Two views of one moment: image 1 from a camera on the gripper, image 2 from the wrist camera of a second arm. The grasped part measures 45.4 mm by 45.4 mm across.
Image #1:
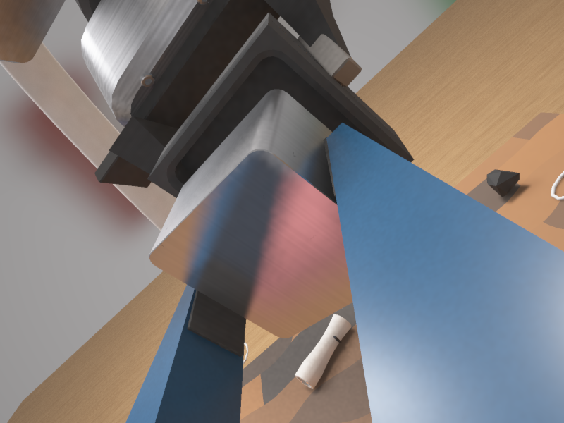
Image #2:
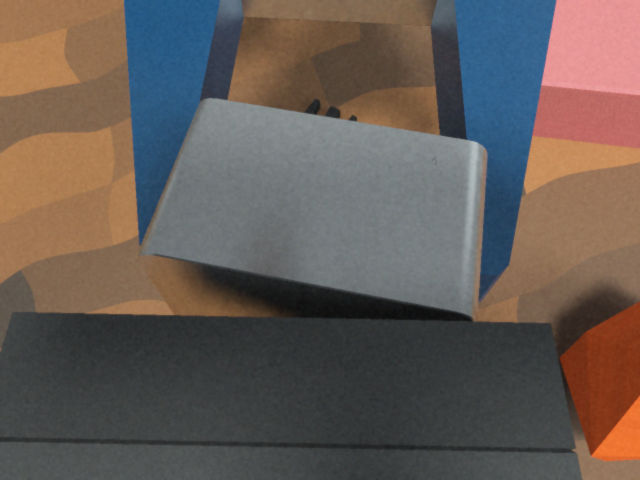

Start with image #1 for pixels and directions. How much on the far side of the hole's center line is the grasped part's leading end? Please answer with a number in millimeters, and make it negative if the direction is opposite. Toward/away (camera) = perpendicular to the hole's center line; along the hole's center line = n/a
3
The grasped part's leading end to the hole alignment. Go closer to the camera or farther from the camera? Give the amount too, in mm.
3 mm closer
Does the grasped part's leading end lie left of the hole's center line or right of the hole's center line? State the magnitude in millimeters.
1 mm right
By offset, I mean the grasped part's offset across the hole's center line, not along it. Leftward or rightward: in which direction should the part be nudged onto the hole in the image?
Leftward
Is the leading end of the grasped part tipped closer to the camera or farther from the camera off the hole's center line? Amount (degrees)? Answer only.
7° closer
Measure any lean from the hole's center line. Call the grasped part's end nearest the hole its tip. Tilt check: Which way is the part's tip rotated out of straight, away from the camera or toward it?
The tip is rotated 7° toward the camera.
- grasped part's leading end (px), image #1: (285, 192)
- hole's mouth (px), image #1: (279, 169)
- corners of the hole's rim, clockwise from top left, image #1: (270, 50), (393, 161), (287, 257), (167, 177)
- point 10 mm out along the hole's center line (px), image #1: (280, 185)
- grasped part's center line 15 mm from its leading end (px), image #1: (280, 227)
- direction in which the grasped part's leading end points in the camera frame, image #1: [0.10, -0.64, 0.76]
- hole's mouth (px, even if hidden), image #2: (291, 380)
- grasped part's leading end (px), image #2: (303, 338)
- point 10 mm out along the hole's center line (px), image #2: (294, 317)
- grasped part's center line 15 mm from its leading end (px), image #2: (321, 257)
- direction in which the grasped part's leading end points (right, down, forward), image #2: [-0.20, 0.86, -0.46]
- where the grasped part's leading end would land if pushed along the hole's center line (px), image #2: (302, 386)
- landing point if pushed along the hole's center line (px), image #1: (285, 179)
